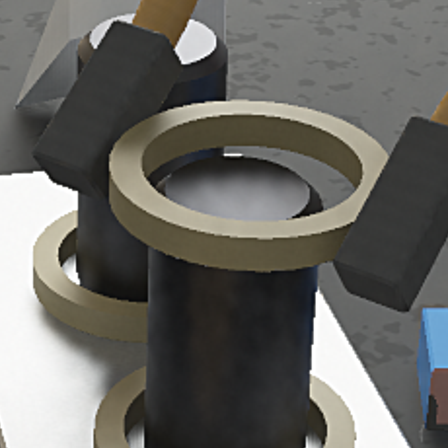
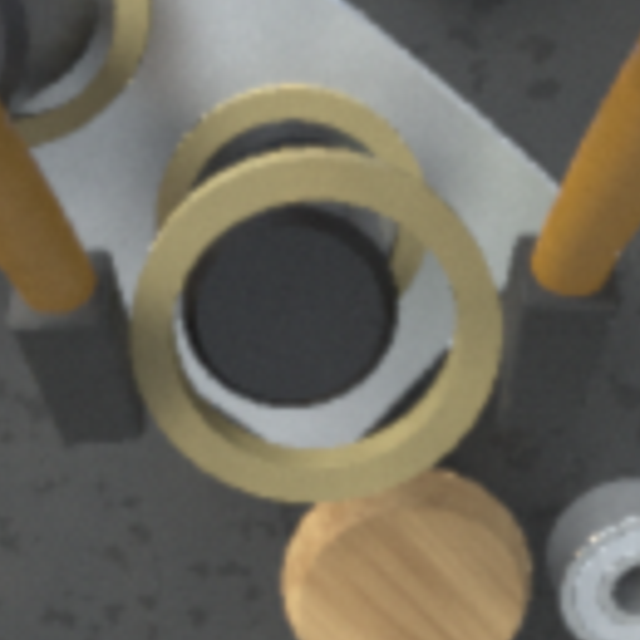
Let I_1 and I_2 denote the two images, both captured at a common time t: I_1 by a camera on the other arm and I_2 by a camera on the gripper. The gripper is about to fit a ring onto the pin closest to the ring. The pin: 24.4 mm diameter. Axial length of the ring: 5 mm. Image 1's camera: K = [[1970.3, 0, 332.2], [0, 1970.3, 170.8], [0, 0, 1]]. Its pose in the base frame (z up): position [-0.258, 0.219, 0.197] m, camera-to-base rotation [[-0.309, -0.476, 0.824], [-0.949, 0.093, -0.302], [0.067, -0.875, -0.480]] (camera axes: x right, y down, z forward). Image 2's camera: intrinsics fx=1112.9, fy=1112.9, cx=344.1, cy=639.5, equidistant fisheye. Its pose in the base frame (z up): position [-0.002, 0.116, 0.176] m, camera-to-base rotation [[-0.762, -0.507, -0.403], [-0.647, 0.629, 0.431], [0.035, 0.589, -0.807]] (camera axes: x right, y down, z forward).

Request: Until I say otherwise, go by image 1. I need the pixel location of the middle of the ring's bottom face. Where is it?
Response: (250, 198)
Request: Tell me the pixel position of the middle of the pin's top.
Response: (237, 190)
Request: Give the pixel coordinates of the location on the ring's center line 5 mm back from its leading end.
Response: (252, 166)
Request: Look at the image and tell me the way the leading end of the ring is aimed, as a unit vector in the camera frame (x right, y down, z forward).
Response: [-0.07, 0.87, 0.48]
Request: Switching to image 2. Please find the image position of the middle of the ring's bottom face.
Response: (315, 323)
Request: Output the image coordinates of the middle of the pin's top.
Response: (289, 316)
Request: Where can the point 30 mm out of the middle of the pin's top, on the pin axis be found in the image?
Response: (286, 432)
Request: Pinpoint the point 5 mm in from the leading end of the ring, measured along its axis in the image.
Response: (315, 339)
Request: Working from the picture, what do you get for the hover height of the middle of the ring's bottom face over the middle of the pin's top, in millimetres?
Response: 0.2
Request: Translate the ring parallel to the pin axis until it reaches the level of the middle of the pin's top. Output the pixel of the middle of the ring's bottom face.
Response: (315, 323)
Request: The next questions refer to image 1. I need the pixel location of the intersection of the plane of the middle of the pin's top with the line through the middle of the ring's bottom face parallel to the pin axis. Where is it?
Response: (250, 198)
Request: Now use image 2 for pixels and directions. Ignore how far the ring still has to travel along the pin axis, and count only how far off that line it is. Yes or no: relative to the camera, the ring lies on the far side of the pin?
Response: Yes
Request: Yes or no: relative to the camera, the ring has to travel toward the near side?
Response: Yes
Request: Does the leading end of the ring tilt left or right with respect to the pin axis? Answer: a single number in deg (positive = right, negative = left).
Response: 0
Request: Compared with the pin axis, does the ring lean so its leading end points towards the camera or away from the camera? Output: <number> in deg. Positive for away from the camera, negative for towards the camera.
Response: 0
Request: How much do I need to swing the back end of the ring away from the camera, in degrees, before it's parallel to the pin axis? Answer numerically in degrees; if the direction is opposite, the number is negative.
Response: 0
